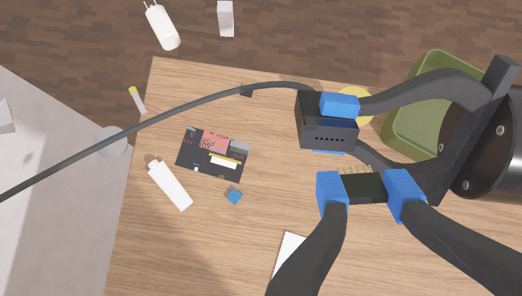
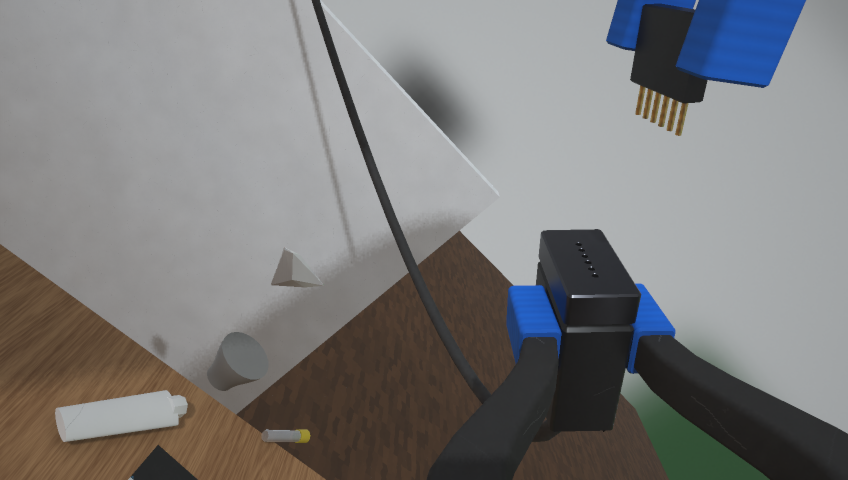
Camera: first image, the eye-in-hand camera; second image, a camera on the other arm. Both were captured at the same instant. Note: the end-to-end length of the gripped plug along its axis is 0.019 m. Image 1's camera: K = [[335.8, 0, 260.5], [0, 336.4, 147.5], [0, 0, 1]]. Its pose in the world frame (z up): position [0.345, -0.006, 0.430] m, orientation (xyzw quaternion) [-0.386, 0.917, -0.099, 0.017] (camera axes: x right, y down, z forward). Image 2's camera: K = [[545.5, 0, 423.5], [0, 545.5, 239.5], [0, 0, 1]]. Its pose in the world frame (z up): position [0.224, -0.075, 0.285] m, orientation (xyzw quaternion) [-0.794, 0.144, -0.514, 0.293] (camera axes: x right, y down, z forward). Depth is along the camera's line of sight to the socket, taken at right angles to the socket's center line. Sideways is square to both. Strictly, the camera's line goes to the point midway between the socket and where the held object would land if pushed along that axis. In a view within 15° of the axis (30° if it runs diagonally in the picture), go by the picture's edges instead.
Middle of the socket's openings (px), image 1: (329, 139)
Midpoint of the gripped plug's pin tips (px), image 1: (353, 166)
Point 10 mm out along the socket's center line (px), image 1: (333, 152)
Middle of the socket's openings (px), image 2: (586, 258)
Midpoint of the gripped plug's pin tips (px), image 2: (656, 124)
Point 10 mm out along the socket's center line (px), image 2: (592, 216)
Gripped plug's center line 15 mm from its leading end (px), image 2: (674, 35)
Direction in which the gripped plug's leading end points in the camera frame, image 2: [0.01, 0.88, 0.48]
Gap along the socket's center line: 2.98 cm
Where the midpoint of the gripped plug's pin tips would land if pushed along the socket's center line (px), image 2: (629, 265)
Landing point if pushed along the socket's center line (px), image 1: (339, 126)

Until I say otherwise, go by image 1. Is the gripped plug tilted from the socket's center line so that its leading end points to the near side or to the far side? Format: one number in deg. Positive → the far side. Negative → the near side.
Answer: 1

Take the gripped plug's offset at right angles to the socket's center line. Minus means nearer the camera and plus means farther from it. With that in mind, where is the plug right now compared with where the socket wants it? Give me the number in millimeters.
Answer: -5.9 mm

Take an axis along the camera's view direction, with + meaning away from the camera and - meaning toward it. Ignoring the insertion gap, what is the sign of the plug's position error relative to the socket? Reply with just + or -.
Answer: -

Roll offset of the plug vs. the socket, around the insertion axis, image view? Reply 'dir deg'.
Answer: ccw 11

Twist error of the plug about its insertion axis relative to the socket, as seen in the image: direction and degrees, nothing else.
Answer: counterclockwise 11°

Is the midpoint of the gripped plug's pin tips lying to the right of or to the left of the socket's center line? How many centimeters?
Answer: Right, 0.62 cm

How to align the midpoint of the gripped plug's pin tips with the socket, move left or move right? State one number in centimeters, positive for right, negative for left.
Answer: -0.62

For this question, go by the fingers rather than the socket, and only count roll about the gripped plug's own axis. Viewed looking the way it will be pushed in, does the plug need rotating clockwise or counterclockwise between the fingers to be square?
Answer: clockwise

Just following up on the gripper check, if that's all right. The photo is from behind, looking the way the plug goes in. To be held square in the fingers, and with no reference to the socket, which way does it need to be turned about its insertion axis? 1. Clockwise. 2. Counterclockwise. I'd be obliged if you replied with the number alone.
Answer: 1

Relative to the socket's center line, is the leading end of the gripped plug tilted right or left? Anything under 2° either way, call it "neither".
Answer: neither

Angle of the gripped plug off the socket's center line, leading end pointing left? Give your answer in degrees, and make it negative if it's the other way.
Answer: 0

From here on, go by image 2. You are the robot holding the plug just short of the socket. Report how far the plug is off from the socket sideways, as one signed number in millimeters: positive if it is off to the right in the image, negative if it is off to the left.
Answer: +8.6 mm

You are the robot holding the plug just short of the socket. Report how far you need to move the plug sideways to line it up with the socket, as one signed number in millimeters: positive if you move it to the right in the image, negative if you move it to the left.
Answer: -8.6 mm
